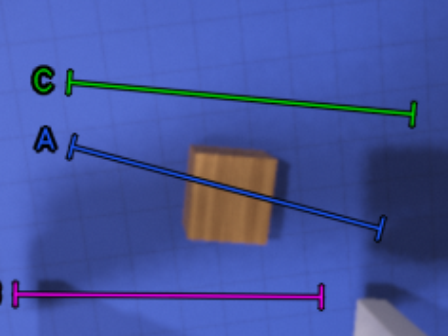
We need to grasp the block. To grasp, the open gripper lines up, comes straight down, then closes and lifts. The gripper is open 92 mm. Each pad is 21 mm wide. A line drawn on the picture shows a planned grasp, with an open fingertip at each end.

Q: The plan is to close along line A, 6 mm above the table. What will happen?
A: It's held firmly, and lifts cleanly.
